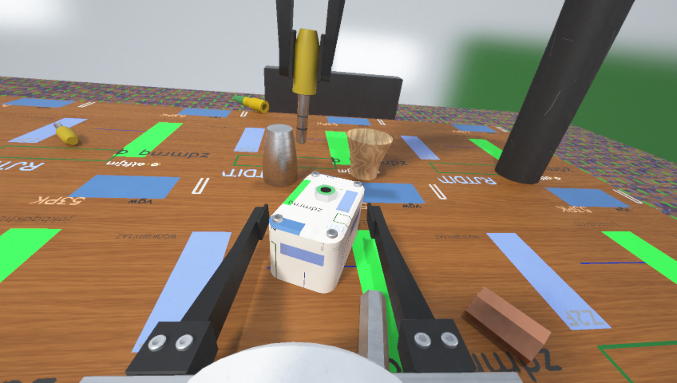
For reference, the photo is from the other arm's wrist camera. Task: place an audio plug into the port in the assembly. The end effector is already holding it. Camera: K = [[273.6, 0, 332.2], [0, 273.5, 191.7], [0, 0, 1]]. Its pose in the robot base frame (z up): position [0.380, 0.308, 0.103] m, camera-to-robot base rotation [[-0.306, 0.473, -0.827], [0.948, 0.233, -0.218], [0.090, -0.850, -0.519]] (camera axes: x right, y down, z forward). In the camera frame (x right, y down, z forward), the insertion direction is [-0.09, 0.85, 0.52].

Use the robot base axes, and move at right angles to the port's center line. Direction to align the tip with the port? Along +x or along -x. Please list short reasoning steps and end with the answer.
Move right ≈ 16.6 mm, along [-0.34, 0.94, 0.00]
Move farther from the camera ≈ -20.3 mm, along [-0.94, -0.34, 0.00]
x: 16.6 × -0.34 + -20.3 × -0.94 = 13.4 mm
So: +x

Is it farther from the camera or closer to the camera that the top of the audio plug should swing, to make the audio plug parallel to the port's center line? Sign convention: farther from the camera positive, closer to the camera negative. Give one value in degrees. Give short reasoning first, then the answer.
If it were straight, the audio plug would be seen about 68° from end-on
It's seen about 67° from end-on
Its top leans 68 - 67 = 1° closer to the camera, so its tip points farther from the camera
So: 1

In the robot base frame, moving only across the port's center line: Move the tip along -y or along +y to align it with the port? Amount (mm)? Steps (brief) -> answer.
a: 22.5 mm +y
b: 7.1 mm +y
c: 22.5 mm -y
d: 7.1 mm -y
Move right ≈ 16.6 mm, along [-0.34, 0.94, 0.00]
Move farther from the camera ≈ -20.3 mm, along [-0.94, -0.34, 0.00]
y: 16.6 × 0.94 + -20.3 × -0.34 = 22.5 mm
So: a

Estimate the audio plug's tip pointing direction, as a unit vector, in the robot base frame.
[0.00, -0.04, -1.00]

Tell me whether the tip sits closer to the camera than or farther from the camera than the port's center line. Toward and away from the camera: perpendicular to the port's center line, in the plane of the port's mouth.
farther

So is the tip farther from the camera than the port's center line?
yes

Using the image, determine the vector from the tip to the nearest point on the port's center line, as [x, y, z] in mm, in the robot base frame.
[13.4, 22.5, 0.0]

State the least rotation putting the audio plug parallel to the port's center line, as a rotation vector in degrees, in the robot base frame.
[2, 0, 0]
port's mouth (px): (325, 189)
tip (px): (300, 142)
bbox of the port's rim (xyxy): [320, 186, 331, 192]
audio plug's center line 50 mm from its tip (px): (307, 51)
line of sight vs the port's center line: 59 degrees

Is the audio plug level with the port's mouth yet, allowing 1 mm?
no
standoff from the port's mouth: 20.3 mm
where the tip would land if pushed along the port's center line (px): (299, 172)
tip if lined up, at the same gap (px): (328, 158)
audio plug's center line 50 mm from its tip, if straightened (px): (303, 51)
